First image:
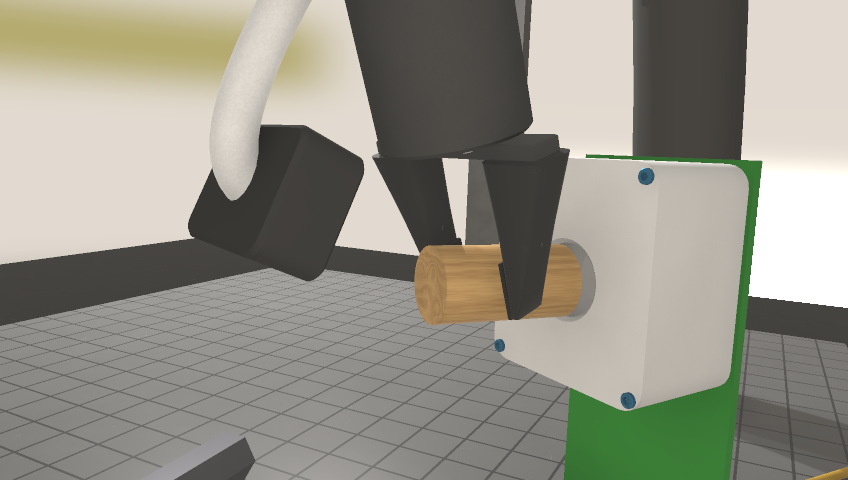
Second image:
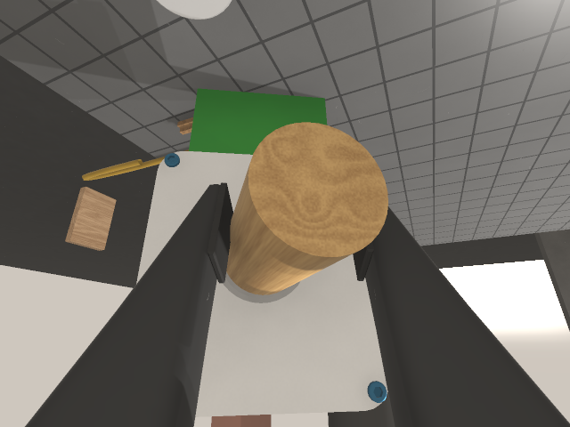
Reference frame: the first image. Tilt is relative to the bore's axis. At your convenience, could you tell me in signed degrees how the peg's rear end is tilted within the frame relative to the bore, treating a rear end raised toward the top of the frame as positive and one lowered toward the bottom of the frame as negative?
+3°
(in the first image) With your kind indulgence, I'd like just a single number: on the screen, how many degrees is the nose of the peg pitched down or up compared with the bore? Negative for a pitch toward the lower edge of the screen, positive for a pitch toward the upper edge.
-3°
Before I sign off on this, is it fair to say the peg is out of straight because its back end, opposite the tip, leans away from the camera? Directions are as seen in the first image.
Yes
